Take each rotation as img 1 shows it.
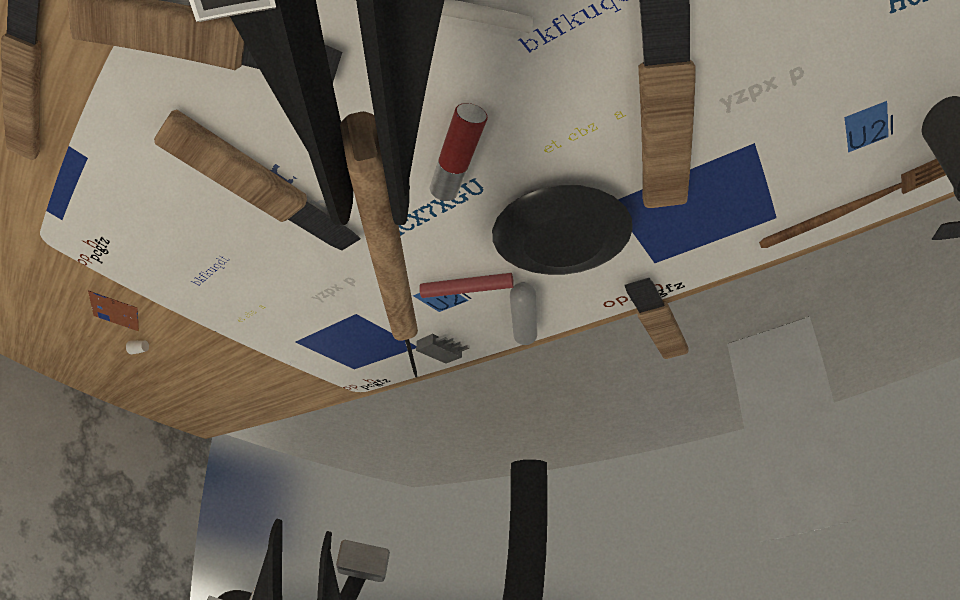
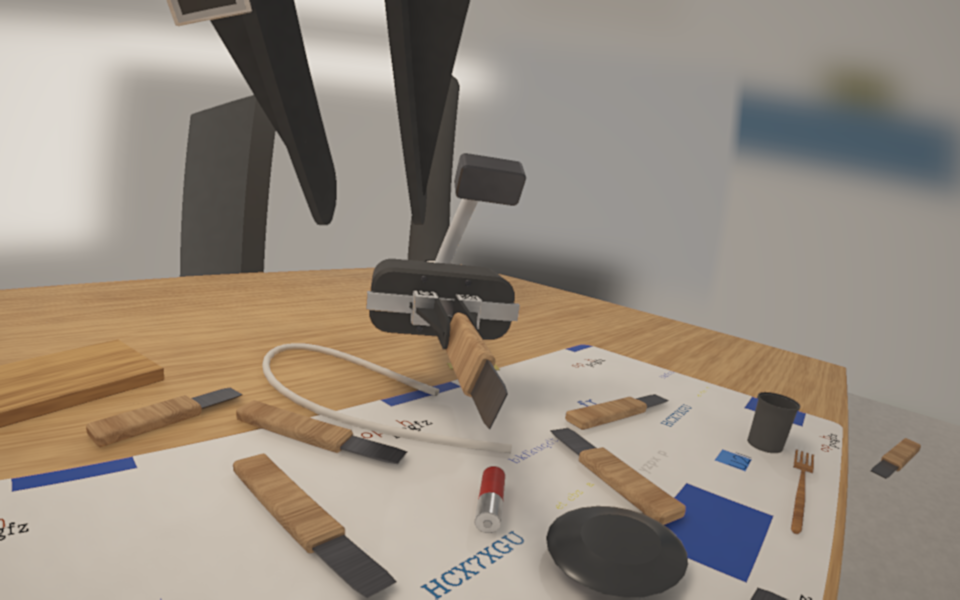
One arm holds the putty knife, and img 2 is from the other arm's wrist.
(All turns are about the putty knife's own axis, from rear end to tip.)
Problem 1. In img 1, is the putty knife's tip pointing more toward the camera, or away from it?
Away
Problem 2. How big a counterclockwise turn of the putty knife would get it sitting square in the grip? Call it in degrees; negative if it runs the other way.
-18
